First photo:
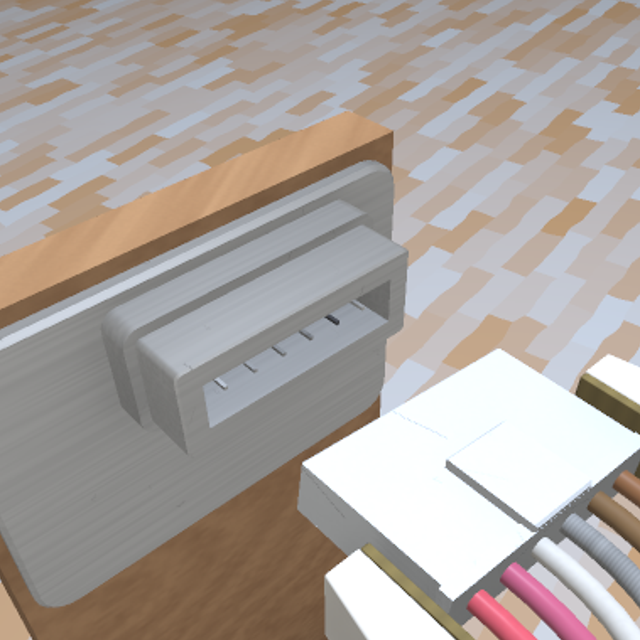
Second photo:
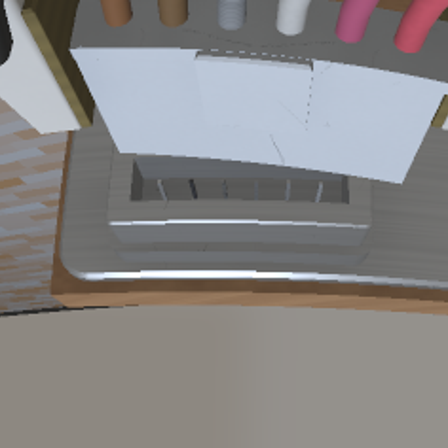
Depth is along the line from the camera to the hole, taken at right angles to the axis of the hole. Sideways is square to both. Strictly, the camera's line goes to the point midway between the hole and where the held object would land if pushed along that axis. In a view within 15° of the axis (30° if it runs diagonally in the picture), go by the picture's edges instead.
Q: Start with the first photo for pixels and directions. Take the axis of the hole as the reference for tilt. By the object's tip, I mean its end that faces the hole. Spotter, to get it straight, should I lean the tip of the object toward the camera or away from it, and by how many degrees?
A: Away from the camera, 2°
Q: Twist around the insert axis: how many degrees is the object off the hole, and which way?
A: 7°, clockwise
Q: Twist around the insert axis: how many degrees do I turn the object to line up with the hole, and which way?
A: 7°, counterclockwise
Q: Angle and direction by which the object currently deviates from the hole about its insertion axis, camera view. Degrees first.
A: 7° clockwise
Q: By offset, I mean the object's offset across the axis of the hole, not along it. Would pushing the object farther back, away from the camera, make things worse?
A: No
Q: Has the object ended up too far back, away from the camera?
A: No
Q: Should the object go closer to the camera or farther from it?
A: Farther
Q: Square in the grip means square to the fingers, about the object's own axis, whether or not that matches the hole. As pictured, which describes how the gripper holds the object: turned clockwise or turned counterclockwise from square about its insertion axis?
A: It's held turned clockwise from square.
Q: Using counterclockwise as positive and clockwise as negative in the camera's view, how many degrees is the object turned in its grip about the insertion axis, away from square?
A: -8°
